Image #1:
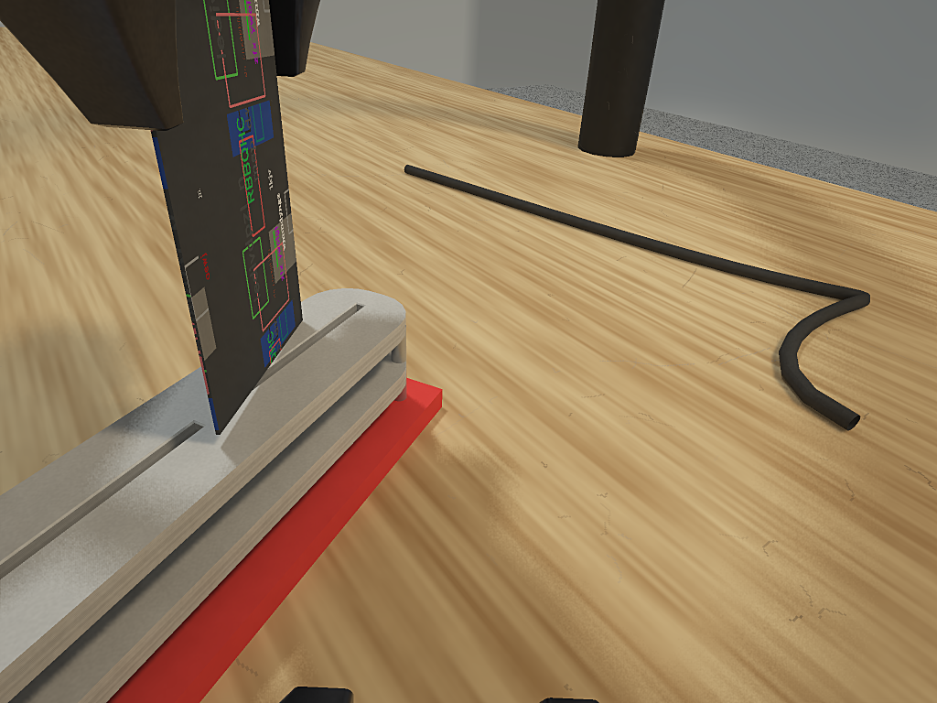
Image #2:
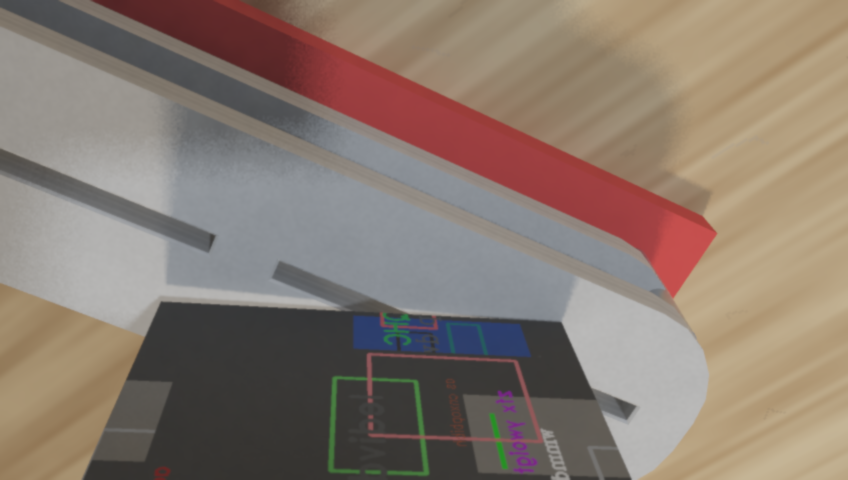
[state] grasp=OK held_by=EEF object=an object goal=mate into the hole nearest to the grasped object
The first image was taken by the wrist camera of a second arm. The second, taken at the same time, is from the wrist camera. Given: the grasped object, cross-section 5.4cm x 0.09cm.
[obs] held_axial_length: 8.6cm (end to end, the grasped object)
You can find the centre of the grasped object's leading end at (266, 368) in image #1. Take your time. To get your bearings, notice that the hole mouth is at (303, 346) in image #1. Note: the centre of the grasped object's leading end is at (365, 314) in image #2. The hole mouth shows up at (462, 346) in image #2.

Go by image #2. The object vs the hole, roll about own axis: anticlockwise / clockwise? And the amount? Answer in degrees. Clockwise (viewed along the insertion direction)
Anticlockwise, 19.9 degrees
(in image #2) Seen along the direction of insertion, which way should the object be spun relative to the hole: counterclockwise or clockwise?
It should be spun clockwise.
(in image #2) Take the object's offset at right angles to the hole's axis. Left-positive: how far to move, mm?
-13 mm
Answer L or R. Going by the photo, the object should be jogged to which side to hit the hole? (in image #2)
R
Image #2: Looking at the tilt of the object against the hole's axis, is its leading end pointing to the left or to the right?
Left
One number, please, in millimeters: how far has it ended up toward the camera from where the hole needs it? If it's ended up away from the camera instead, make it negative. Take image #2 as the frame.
+6 mm
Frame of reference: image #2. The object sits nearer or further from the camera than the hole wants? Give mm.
Nearer, 6 mm.
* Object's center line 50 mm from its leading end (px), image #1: (236, 166)
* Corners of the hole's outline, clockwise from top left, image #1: (223, 400), (356, 303), (364, 305), (232, 403)
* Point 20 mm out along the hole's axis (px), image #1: (295, 280)
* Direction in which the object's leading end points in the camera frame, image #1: [-0.05, 0.86, 0.50]
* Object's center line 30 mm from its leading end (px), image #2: (368, 458)
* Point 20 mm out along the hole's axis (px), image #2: (473, 436)
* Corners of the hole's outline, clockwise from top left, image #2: (278, 262), (637, 407), (627, 422), (271, 279)
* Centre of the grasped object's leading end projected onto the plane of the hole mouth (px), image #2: (366, 308)
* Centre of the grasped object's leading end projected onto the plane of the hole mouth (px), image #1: (267, 373)
